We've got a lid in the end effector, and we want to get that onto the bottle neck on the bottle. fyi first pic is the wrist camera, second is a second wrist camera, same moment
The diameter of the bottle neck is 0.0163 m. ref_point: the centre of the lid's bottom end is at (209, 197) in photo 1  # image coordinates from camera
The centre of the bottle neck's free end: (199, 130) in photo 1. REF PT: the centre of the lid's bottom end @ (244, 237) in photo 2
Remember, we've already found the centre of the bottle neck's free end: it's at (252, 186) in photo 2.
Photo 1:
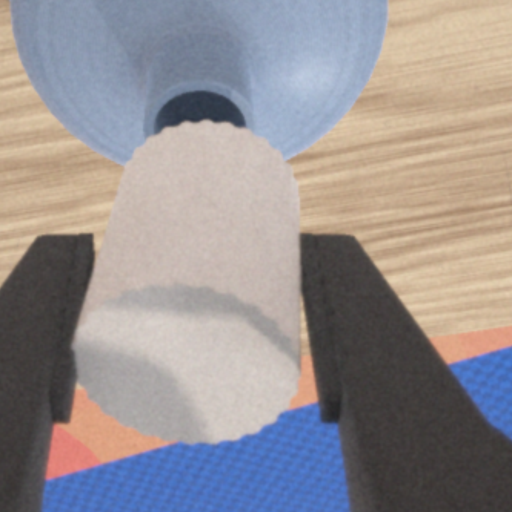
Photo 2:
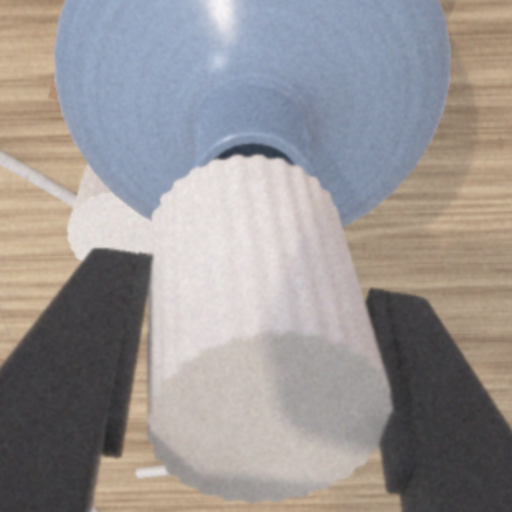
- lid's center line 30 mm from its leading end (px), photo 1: (184, 369)
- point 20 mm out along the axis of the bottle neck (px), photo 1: (200, 217)
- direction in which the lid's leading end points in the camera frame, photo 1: [0.09, -0.57, 0.82]
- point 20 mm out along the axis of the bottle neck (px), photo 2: (252, 273)
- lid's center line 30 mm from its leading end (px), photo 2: (270, 422)
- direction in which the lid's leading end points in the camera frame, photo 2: [-0.10, -0.57, 0.82]
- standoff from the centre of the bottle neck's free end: 14 mm
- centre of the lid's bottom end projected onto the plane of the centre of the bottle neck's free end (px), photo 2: (245, 178)
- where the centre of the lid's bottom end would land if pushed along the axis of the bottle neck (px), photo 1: (207, 137)
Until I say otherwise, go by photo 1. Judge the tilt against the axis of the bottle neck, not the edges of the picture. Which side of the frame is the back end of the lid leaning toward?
Left
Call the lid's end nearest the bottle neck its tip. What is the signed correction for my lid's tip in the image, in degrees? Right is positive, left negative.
-5°
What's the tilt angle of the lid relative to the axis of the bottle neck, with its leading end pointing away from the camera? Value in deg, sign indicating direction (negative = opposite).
1
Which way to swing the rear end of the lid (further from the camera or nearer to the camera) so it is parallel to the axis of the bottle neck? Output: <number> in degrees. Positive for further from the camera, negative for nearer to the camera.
1
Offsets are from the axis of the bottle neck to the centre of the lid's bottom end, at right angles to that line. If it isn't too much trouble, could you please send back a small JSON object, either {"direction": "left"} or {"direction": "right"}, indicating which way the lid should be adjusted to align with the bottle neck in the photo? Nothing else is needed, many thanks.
{"direction": "left"}
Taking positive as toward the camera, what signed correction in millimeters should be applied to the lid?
+1 mm
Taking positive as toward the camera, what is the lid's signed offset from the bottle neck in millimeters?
-1 mm
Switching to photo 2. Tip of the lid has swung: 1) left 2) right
1
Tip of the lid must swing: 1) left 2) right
2
